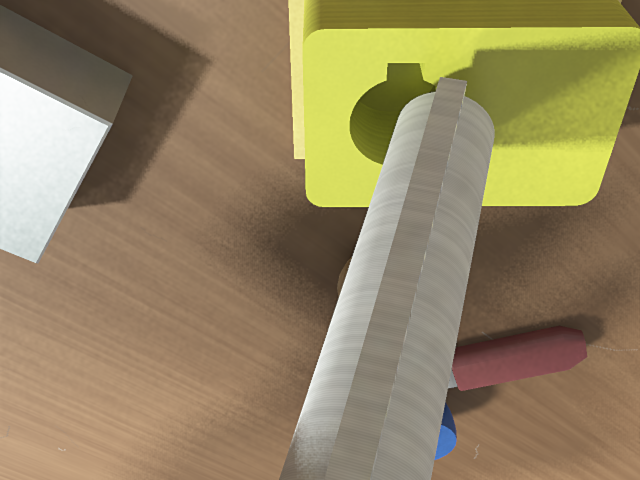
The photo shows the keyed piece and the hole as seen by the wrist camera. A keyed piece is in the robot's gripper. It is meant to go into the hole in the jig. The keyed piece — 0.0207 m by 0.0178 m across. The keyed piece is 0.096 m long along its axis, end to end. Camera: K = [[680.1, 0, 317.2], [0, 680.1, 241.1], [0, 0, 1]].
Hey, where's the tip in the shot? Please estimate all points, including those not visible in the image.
(444, 131)

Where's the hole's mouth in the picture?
(401, 124)

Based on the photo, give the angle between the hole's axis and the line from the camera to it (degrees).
32.8°

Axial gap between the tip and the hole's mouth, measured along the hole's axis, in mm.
6.4 mm

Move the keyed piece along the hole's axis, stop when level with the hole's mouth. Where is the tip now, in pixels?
(440, 113)

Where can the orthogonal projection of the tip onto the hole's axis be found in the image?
(404, 142)

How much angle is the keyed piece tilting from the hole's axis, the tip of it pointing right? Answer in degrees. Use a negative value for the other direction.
17.8

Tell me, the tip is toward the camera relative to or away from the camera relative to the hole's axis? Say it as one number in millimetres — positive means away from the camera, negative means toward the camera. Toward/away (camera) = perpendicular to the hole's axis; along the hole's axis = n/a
-0.3

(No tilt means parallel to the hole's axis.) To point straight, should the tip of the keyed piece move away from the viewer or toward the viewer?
away

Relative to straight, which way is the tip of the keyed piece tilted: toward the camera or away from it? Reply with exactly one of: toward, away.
toward

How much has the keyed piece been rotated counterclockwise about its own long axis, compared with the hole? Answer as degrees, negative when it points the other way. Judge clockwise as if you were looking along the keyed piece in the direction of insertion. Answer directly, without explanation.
-0.4
